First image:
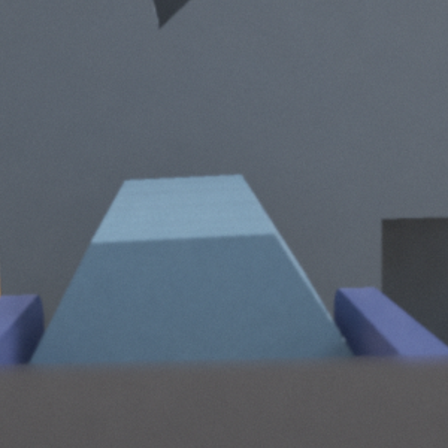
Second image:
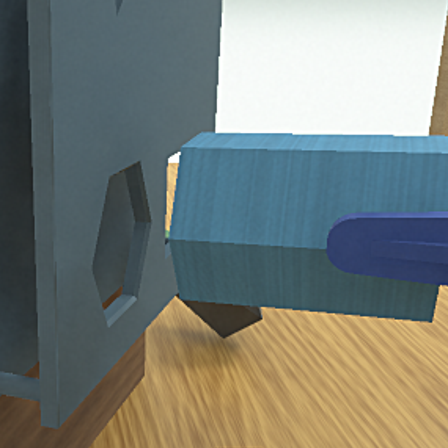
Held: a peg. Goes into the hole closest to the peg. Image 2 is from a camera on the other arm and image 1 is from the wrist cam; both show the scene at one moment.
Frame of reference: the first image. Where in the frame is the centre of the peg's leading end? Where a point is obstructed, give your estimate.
[188, 275]
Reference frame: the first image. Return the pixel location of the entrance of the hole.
[203, 297]
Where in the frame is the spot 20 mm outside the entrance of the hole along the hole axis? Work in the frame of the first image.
[202, 332]
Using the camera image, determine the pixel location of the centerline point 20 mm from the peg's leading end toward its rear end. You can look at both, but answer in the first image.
[188, 308]
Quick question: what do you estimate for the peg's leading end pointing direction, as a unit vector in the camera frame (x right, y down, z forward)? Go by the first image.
[-0.01, -0.11, 0.99]
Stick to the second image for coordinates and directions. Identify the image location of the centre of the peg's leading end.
[190, 214]
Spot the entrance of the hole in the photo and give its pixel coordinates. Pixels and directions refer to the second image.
[124, 243]
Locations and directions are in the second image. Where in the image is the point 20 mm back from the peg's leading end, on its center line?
[278, 219]
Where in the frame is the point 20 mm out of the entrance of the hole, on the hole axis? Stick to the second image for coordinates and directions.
[203, 251]
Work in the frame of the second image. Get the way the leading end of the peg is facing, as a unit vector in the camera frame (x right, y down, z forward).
[-0.93, -0.10, 0.34]
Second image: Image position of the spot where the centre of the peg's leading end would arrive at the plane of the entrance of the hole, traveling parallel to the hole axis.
[121, 208]
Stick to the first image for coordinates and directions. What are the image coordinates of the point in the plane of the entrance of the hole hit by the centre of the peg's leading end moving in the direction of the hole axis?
[190, 251]
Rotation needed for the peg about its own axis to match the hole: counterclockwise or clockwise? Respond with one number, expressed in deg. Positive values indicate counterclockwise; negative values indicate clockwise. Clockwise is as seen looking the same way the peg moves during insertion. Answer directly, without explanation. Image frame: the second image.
-0.9
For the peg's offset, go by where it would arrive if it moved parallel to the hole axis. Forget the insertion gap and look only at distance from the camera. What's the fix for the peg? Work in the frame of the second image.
Move it away from the camera.
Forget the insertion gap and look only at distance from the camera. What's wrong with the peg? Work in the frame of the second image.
Too close to the camera.
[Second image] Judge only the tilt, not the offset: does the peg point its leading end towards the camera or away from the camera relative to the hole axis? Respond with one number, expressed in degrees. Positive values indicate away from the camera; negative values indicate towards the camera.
-1.4
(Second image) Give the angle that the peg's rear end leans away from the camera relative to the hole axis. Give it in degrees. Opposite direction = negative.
1.4
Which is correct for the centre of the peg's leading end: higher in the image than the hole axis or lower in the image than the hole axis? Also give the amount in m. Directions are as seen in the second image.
0.0083 m higher
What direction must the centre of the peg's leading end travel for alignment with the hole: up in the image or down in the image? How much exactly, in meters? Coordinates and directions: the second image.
0.0083 m down
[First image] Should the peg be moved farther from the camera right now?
Yes
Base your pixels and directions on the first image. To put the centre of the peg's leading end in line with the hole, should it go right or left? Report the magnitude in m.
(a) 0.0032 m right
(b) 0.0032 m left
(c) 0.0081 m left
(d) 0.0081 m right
a
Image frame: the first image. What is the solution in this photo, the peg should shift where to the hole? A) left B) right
B
